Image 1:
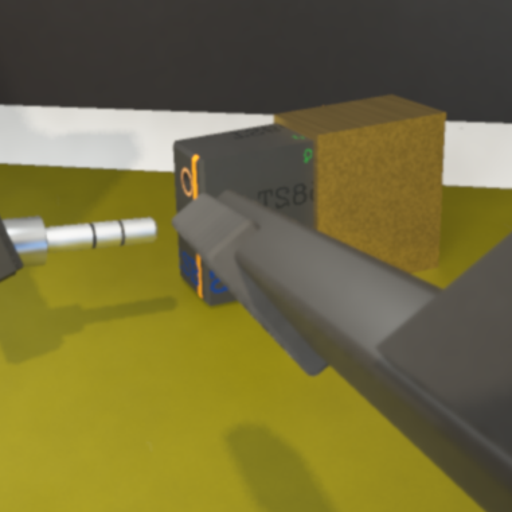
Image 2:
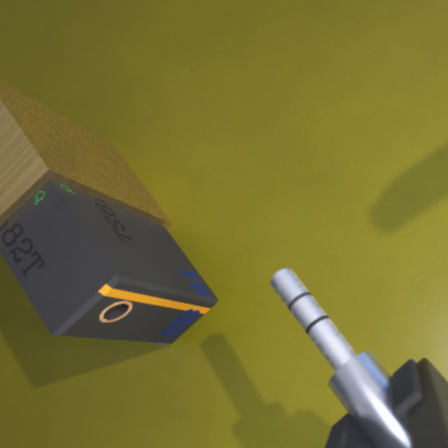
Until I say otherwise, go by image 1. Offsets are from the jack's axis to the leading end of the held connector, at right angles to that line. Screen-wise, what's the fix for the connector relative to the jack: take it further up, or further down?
Take it further up on the screen.
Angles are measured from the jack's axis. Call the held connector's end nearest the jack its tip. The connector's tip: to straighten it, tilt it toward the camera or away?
Toward, by 2°.
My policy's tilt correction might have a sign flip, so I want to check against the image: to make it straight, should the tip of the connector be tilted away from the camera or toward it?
The tip should be tilted toward the camera.
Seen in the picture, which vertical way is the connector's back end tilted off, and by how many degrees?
Up, 5°
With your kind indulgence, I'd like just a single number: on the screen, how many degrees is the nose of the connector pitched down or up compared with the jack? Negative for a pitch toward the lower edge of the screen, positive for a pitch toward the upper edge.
-5°
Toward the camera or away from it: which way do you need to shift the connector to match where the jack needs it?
Away
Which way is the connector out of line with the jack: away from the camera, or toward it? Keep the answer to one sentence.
It is out of line toward the camera.
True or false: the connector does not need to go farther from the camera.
False
